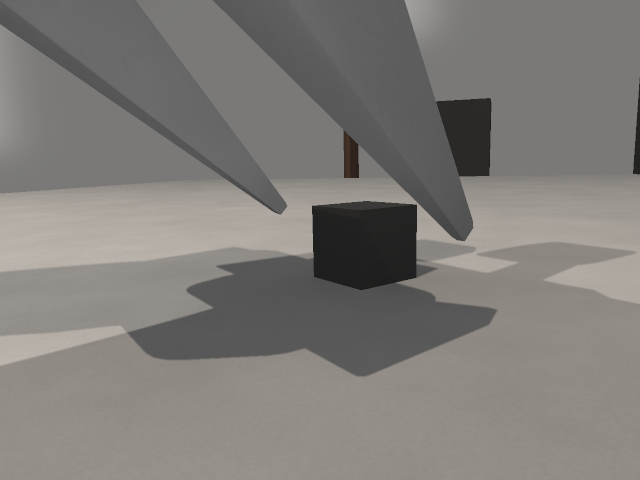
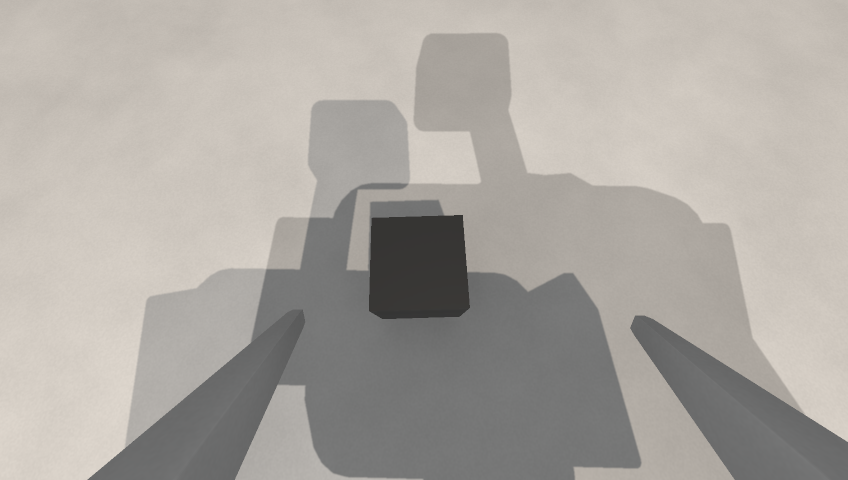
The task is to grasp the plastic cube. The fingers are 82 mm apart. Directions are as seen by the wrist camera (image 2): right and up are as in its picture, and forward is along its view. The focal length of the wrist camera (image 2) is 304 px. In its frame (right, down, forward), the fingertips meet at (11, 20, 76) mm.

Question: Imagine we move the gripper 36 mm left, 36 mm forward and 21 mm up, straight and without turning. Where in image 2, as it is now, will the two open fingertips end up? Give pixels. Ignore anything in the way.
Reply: (247, 234) and (468, 237)

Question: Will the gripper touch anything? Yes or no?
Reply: Yes
